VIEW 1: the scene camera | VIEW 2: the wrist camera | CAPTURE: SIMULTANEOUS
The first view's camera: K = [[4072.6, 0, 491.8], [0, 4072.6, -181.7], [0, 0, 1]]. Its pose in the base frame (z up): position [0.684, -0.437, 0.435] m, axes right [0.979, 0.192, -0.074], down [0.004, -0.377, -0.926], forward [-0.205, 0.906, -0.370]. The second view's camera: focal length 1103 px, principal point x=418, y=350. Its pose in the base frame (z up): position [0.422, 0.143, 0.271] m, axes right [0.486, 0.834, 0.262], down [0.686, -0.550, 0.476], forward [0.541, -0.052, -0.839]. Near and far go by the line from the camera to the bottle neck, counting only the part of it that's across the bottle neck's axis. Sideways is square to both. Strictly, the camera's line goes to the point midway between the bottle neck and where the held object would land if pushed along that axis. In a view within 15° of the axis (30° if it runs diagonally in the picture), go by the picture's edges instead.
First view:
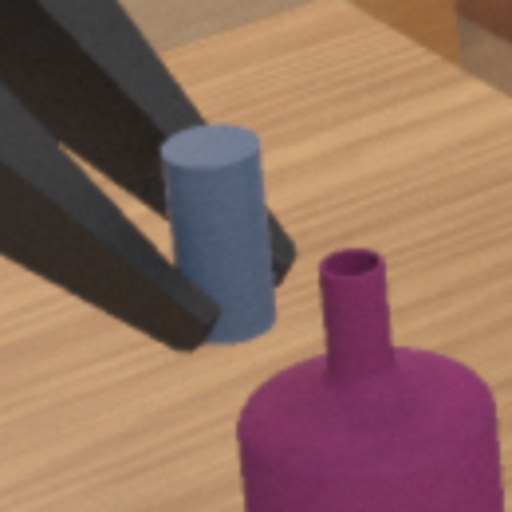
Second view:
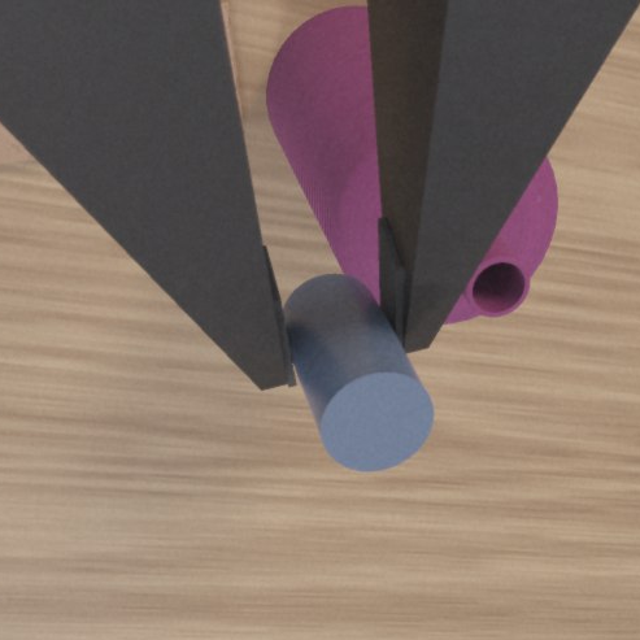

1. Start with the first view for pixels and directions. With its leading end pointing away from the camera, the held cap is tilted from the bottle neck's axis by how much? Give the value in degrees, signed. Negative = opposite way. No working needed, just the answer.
-0.6

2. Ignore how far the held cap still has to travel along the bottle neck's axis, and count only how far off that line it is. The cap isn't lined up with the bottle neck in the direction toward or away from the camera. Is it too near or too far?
Too near

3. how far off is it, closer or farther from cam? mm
closer, 20.4 mm
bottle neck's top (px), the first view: x=351, y=263
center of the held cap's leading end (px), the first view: x=228, y=322
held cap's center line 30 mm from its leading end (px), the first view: x=211, y=156
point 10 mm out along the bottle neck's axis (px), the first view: x=346, y=210
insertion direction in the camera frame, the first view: [0.07, 0.93, 0.37]
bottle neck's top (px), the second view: x=498, y=287
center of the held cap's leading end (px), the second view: x=329, y=318
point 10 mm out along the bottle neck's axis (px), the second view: x=519, y=314
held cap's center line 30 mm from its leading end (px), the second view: x=374, y=416
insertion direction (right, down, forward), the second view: [-0.26, -0.48, 0.84]
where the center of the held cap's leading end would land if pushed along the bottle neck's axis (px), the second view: x=326, y=311
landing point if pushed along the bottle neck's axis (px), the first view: x=230, y=335
